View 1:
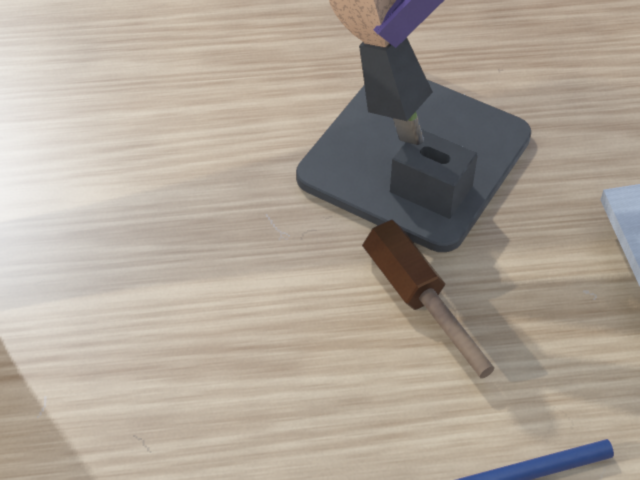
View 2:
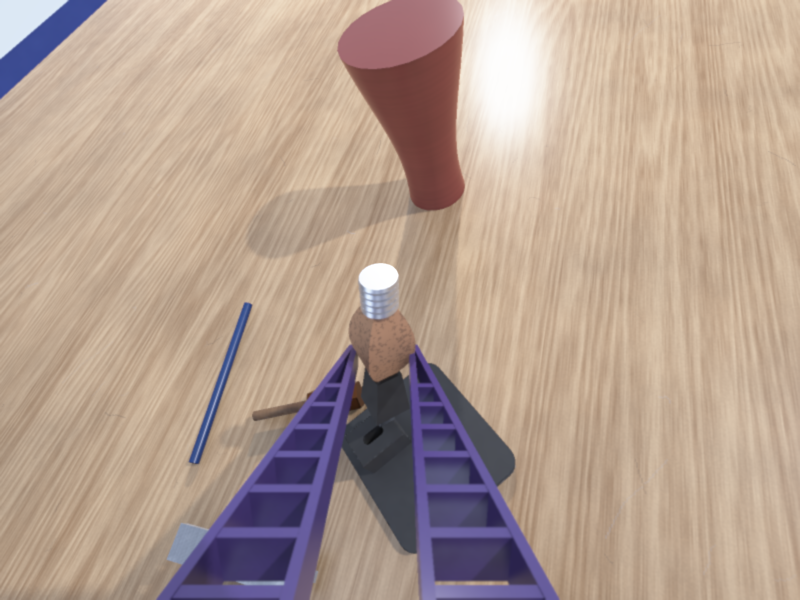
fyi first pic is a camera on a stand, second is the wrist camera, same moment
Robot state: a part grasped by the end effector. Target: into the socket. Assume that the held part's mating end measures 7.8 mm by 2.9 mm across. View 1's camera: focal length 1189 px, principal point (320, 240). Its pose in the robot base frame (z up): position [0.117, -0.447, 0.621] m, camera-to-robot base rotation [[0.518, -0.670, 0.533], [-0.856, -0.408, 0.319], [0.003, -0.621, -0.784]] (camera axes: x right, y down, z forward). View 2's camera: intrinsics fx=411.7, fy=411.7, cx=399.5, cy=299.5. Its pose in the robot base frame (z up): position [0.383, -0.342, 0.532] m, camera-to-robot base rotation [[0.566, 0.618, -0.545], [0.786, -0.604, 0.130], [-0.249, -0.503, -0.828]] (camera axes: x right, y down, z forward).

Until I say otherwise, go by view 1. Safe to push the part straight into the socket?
Not yet. Tilt the part's rear end 17.1° right and 6.6° toward the camera, pivoting on its leading end. Turn it 4.7° counterclockwise, as seen from its rear end. Move the part 6.9 mm right and 2.6 mm toward the camera. Then slide it straight in.
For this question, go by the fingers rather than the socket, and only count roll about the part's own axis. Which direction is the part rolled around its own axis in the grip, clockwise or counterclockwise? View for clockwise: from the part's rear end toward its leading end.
Counterclockwise
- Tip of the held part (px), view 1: (411, 139)
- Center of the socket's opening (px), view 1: (435, 155)
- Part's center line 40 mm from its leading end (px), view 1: (376, 19)
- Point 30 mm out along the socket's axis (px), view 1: (444, 75)
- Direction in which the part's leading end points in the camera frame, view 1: [0.27, 0.71, 0.65]
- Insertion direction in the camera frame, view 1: [0.00, 0.62, 0.78]
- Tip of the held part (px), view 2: (386, 419)
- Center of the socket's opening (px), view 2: (373, 435)
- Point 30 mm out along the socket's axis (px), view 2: (344, 413)
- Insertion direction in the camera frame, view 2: [0.25, 0.50, 0.83]
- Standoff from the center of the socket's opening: 2.5 mm
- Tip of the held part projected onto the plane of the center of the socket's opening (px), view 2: (387, 421)
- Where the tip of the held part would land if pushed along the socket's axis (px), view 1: (410, 145)
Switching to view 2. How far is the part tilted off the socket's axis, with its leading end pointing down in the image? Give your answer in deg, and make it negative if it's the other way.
11.4
